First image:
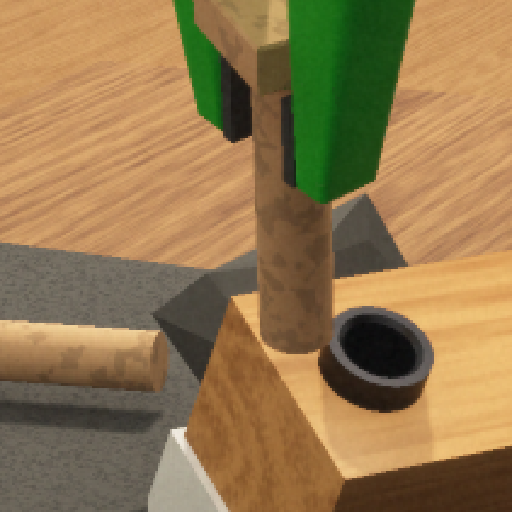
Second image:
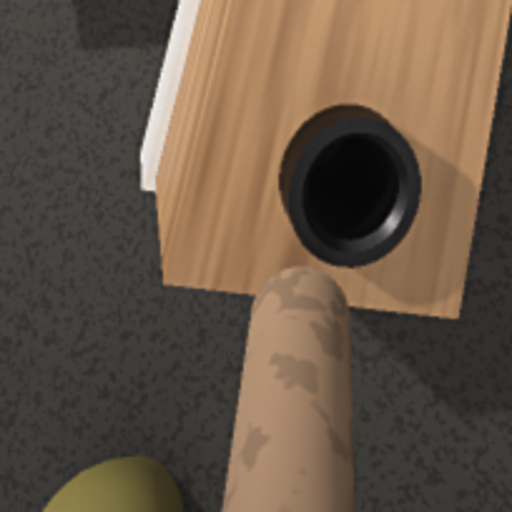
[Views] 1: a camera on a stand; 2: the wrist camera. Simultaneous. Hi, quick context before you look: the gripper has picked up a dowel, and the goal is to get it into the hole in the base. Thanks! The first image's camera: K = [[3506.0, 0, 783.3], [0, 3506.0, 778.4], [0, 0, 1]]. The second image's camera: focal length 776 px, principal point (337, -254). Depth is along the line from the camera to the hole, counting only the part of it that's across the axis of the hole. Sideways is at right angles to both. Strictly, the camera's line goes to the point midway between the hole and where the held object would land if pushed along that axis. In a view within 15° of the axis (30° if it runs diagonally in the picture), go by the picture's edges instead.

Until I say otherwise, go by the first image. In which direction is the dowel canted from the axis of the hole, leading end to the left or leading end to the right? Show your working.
Leading end at (296, 331)
30 mm back along its center line: (292, 165)
If it were straight, that would be at (349, 185)
The difference has a component of 60.4 px to the left
At about 7.13 px/mm, that's 60.4 / 7.13 = 8.5 mm
Its rear end leans asin(8.5 / 30) = 16° that way, so its leading end points to the right
Answer: Right
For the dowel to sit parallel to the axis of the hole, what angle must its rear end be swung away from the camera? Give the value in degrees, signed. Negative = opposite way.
-2
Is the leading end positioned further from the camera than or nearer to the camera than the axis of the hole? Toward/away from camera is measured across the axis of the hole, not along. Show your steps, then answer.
The first image: leading end at (296, 331), hole at (381, 345)
The second image: leading end at (300, 316), hole at (356, 191)
Let g be the gap along the axis, d the offset away from the first image's camera, and s the offset to the right in the first image
s ≈ -12.5 mm
In the first image it looks -2.6 mm out along the axis: 0.74 g + 0.67 d + 0.01 s = -2.6
In the second image it looks 5.5 mm out along the axis: 0.44 g - 0.9 d + 0.02 s = 5.5
Solving: g = 1.7 mm, d = -5.6 mm
Answer: Nearer
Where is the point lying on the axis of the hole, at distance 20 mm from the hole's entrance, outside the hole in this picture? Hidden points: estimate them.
(418, 251)
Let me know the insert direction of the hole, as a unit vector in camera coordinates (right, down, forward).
[-0.35, 0.60, 0.72]
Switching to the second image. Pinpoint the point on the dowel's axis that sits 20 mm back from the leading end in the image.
(290, 482)
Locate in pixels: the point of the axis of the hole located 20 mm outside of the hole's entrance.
(415, 276)
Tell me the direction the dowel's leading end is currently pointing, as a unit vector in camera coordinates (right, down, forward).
[-0.01, 0.02, 1.00]
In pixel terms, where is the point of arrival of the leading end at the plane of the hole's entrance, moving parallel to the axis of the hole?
(297, 308)
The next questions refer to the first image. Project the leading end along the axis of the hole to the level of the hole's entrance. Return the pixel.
(293, 339)
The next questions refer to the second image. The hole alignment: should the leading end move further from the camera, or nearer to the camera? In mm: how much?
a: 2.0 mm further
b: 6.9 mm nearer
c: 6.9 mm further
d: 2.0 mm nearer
b
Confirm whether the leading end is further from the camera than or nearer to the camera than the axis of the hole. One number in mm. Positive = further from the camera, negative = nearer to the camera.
6.9
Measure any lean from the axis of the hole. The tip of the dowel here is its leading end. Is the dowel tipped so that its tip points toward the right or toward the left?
Its tip points toward the right.
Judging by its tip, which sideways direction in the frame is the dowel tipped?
Right
